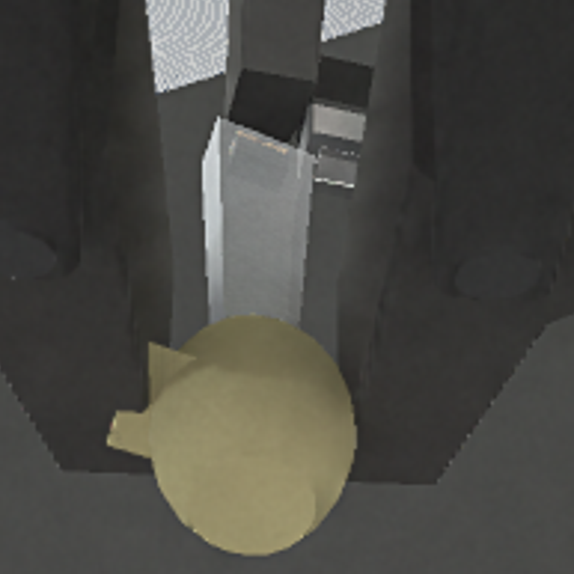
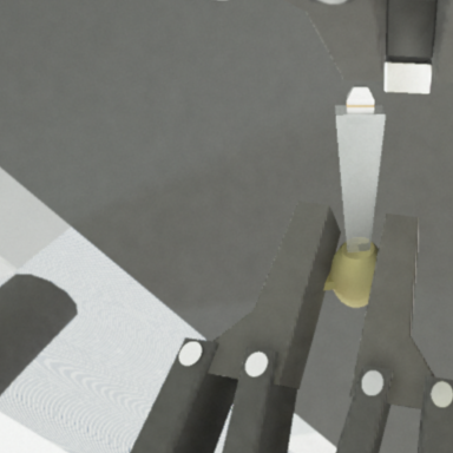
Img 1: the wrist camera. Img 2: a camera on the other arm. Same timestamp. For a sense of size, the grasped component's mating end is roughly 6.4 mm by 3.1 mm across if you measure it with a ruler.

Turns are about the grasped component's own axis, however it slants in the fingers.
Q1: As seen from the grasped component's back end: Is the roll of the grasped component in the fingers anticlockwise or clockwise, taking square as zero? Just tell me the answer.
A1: clockwise
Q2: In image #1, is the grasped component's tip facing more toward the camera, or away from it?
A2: away
